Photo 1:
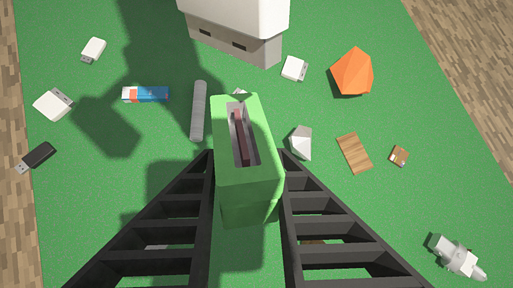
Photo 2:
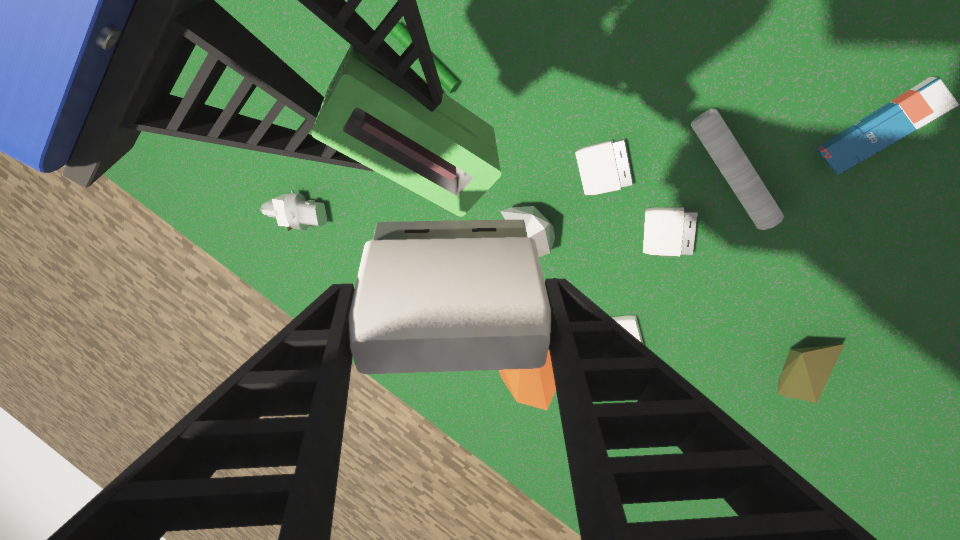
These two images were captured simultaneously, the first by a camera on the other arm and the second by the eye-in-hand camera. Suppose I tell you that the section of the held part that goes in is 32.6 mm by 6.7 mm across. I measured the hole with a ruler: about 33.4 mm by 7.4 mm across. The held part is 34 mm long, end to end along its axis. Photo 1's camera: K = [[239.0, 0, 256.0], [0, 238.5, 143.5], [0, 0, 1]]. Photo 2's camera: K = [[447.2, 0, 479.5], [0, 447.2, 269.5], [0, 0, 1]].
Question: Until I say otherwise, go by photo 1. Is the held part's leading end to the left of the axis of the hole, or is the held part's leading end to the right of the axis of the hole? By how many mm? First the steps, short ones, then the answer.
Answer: Leading end at [231, 48], hole at [240, 128]
Gap along the axis ≈ 21.9 mm
Pushed straight in, it lands at [235, 109]
Its miss has a component of 4.8 px to the left
Scale that way ≈ 2.94 px/mm
Offset = 4.8 / 2.94 = 1.6 mm
Answer: left, 1.6 mm

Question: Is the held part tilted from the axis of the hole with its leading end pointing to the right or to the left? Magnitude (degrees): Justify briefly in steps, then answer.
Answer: Leading end at [231, 48]
10 mm back along its center line: [227, 11]
If it were straight, that would be at [229, 10]
The difference has a component of 2.1 px to the left
At about 3.77 px/mm, that's 2.1 / 3.77 = 0.6 mm
Its back end leans asin(0.6 / 10) = 3° that way, so its leading end points to the right
Answer: right, 3°

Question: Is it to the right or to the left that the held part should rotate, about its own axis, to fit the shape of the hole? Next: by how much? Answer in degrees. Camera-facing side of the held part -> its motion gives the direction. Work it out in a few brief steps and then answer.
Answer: Across its leading end, its midline runs from [223, 52] to [239, 44]
Matched to the hole, that would run from [220, 49] to [242, 47]
So it's rolled about 37° to the right
Answer: left, 37°

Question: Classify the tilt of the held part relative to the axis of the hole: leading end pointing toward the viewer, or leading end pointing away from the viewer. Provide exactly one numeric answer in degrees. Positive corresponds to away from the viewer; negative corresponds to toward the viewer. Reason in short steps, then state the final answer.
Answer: If it were straight, the held part would be seen about 69° from end-on
It's seen about 65° from end-on
Its back end leans 69 - 65 = 4° toward the viewer, so its leading end points away from the viewer
Answer: 4

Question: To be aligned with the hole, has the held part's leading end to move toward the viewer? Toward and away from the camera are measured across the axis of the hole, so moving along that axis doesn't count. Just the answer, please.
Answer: yes

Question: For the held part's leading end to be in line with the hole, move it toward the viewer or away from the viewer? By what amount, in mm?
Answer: toward, 11.0 mm
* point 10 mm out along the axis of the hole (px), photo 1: [239, 102]
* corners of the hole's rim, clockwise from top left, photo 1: [225, 102], [244, 100], [262, 165], [235, 168]
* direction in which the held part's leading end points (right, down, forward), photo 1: [0.04, 0.68, 0.73]
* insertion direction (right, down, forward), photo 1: [-0.01, 0.74, 0.68]
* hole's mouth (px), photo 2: [411, 155]
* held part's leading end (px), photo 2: [451, 232]
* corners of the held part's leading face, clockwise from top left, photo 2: [375, 221], [524, 218], [522, 242], [380, 245]
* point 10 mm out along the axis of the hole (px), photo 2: [409, 179]
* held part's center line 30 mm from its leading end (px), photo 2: [451, 335]
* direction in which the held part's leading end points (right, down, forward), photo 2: [-0.05, -0.67, 0.74]
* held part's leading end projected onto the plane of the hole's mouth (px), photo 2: [449, 175]

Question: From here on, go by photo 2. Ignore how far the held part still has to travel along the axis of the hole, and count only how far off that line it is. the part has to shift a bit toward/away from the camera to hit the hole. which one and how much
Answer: toward, 5.3 mm
